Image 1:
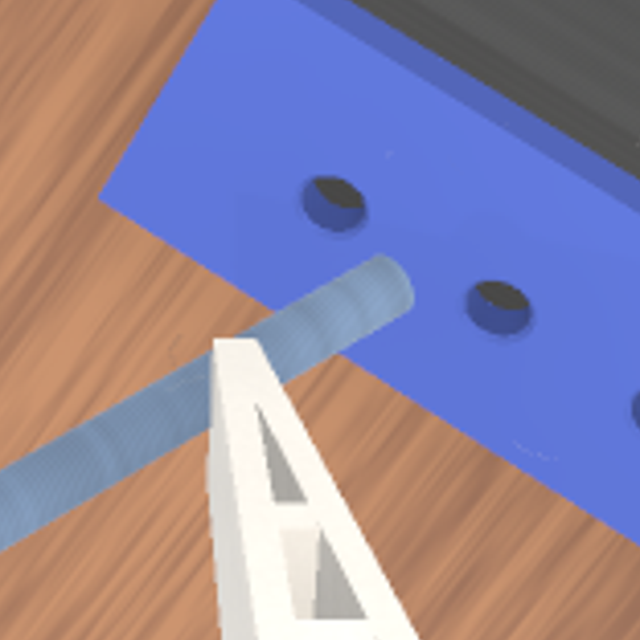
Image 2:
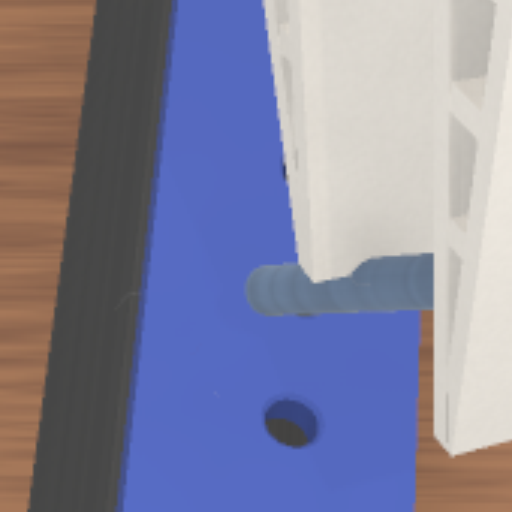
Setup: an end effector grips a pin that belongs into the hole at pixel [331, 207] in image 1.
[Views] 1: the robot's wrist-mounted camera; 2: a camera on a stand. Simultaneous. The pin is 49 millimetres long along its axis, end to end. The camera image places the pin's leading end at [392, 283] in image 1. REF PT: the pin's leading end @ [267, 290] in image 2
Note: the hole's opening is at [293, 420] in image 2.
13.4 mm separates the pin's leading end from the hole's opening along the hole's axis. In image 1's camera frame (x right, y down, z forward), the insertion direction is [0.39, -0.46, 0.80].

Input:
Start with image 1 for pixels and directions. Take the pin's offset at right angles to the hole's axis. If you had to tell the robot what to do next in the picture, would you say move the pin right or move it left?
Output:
I'd say move it left.
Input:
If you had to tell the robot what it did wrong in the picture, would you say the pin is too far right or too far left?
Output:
I'd say it's too far right.
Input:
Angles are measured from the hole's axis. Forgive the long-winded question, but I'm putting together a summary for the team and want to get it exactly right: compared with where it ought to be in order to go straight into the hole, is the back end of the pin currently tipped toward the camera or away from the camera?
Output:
Away
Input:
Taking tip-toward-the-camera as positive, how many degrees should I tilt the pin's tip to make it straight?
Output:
-16.8 degrees
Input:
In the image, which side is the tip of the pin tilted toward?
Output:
Right
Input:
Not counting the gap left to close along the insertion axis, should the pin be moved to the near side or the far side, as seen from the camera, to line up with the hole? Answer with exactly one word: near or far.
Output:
far
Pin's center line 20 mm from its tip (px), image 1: [204, 392]
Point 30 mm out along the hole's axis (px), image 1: [226, 408]
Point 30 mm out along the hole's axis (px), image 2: [375, 268]
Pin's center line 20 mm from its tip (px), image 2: [371, 284]
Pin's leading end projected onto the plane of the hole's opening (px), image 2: [236, 357]
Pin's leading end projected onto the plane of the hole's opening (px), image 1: [430, 198]
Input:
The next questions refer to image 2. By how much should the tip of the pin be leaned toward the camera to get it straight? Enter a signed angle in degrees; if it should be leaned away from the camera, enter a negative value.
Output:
20.7°
